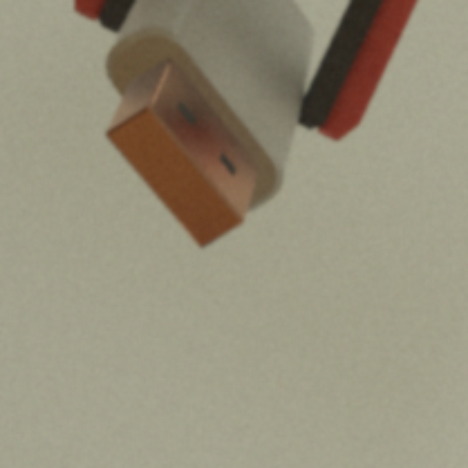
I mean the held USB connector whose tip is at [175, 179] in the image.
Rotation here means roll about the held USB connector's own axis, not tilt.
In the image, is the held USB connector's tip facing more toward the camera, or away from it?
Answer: Toward
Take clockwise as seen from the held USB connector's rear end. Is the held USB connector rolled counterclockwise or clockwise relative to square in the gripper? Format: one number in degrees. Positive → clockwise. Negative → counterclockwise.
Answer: -28
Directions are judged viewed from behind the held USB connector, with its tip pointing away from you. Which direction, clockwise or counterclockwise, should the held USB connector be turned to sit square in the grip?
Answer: Clockwise
